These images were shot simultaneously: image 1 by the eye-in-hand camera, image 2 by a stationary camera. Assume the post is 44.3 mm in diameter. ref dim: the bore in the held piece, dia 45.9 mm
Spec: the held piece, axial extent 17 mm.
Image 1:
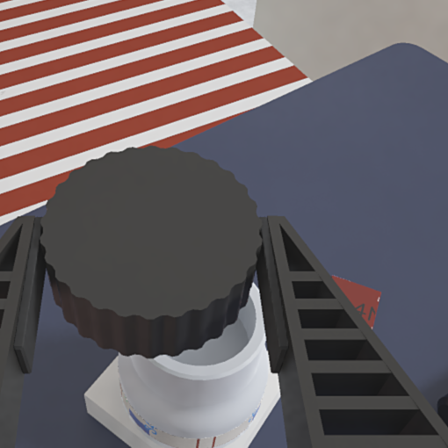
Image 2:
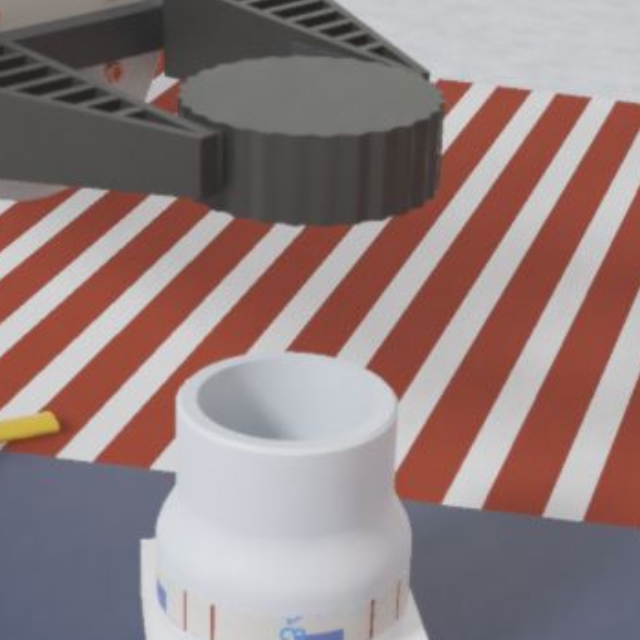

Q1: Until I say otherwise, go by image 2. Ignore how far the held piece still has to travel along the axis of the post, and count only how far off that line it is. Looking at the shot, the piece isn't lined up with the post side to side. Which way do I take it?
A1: Left
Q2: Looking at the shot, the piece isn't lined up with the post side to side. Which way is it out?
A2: Right
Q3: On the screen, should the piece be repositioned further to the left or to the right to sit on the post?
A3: It should be repositioned further to the left.
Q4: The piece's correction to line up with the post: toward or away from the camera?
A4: Toward
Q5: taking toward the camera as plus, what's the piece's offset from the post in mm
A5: -17.7 mm
